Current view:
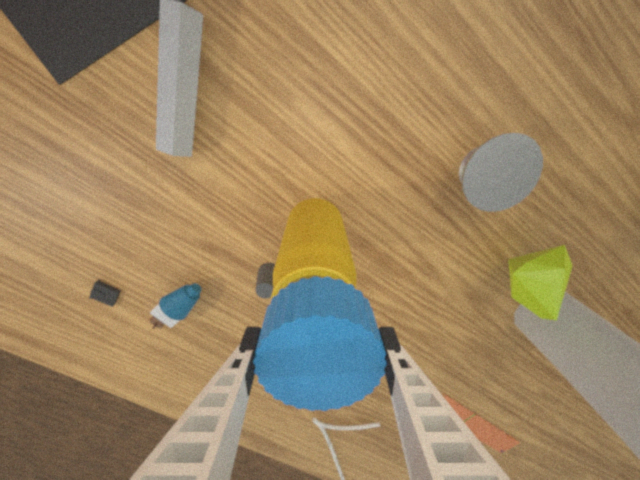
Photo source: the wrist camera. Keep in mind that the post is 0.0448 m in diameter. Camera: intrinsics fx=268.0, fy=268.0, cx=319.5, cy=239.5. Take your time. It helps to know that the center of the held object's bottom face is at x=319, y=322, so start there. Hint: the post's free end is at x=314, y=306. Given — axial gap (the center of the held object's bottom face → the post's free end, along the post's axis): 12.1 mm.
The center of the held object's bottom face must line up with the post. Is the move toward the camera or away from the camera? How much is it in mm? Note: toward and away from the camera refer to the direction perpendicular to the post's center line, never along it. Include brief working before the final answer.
Leading end at x=319, y=322, post at x=314, y=306
Gap along the axis ≈ 12.1 mm
Pushed straight on, it lands at x=319, y=306
Its miss has a component of 0.1 px away from the camera
Scale that way ≈ 1.6 px/mm
Offset = 0.1 / 1.6 = 0.1 mm
=> toward, 0.1 mm

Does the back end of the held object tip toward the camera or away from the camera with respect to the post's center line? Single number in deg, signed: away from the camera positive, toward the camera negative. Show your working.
If it were straight, the held object would be seen about 41° from end-on
It's seen about 41° from end-on
Its back end leans 41 - 41 = 0°
=> 0
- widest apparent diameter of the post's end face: 85 px
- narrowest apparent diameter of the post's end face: 68 px
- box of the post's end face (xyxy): [272, 269, 356, 337]
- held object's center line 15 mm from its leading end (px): x=319, y=347
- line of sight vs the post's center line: 38°
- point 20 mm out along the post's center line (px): x=314, y=335
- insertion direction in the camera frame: [-0.01, -0.41, 0.91]
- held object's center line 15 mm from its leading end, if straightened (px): x=319, y=347
